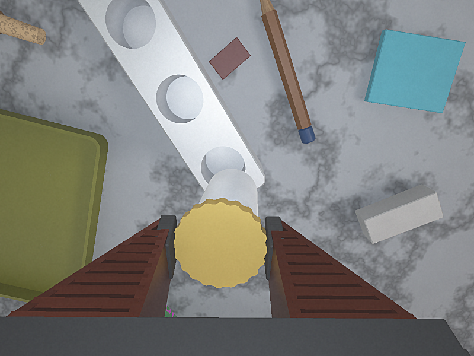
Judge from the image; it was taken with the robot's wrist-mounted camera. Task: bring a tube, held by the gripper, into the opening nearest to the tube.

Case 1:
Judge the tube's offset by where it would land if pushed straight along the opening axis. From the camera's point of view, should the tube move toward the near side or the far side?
Toward the near side.
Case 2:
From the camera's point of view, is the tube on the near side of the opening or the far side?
The far side.
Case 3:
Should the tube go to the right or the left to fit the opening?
It should go to the left.
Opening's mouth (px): [223, 168]
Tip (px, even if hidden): [232, 192]
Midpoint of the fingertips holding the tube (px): [221, 232]
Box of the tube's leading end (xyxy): [209, 170, 254, 213]
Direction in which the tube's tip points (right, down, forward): [0.06, -0.28, 0.96]
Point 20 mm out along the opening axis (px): [221, 176]
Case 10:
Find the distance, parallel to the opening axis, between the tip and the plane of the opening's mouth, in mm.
Hard to tell from nearly end-on: probably 13 to 35 mm. A look from the side would help.
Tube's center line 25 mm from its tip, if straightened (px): [230, 208]
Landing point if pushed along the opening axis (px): [233, 177]
